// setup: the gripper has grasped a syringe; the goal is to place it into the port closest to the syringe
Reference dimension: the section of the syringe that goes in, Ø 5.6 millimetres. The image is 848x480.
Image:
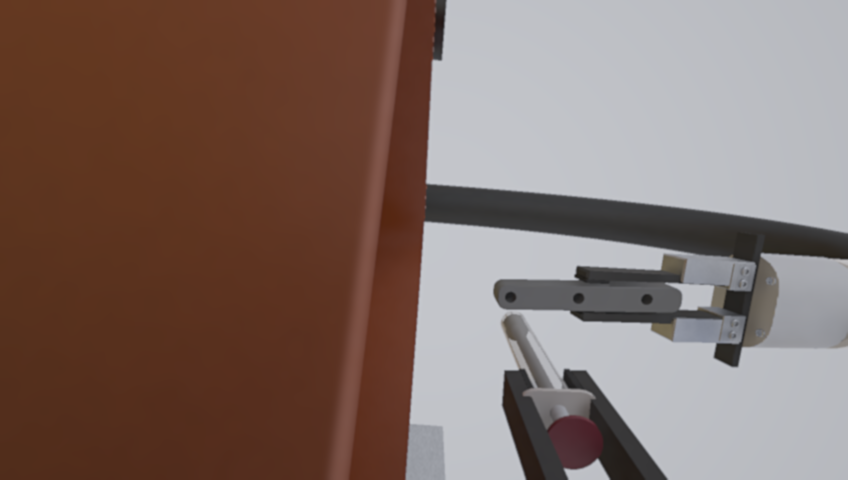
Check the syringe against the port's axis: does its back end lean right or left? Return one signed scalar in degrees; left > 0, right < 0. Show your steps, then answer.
Tip at (509, 315)
50 mm back along its center line: (529, 355)
If it were straight, that would be at (533, 355)
The difference has a component of 3.9 px left
At about 2.41 px/mm, that's 3.9 / 2.41 = 1.6 mm
Its back end leans asin(1.6 / 50) = 2° that way, so its tip points right
So: 2
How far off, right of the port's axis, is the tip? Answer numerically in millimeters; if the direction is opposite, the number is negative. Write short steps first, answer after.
Tip at (509, 315), port at (510, 297)
Gap along the axis ≈ 18.8 mm
Pushed straight in, it lands at (502, 304)
Its miss has a component of 7.5 px left
Scale that way ≈ 1.7 px/mm
Offset = 7.5 / 1.7 = 4.4 mm
So: -4.4
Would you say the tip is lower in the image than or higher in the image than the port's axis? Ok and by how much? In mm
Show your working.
Tip at (509, 315), port at (510, 297)
Gap along the axis ≈ 18.8 mm
Pushed straight in, it lands at (502, 304)
Its miss has a component of 7.3 px down in the image
Scale that way ≈ 1.64 px/mm
Offset = 7.3 / 1.64 = 4.5 mm
So: 4.5 mm lower
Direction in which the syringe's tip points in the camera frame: [0.05, -0.15, 0.99]
